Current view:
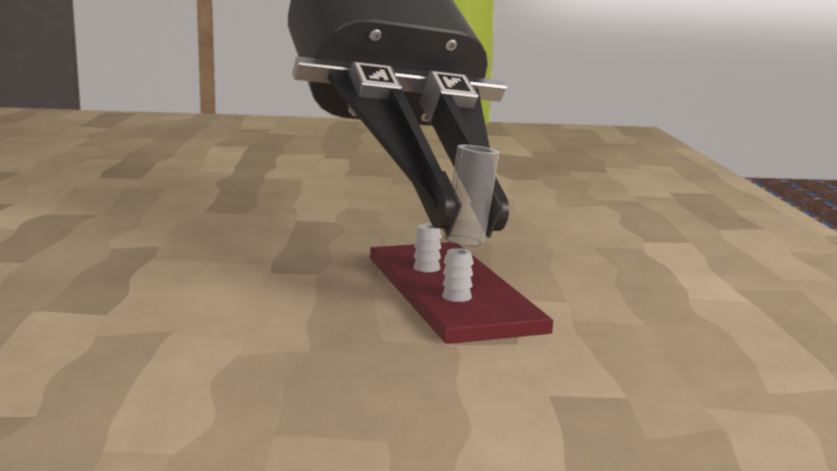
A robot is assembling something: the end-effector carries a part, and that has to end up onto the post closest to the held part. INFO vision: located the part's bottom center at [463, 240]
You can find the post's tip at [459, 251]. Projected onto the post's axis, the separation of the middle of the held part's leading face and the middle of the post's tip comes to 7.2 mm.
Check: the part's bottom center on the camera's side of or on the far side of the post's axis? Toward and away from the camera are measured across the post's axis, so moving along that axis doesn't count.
Camera's side
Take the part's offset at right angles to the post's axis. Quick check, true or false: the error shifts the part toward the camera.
True
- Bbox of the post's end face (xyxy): [447, 248, 470, 255]
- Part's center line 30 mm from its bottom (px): [477, 158]
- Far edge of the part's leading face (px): [463, 235]
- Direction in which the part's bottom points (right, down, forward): [-0.14, 0.96, 0.25]
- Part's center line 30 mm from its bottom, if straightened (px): [467, 158]
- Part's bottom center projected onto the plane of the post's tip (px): [462, 259]
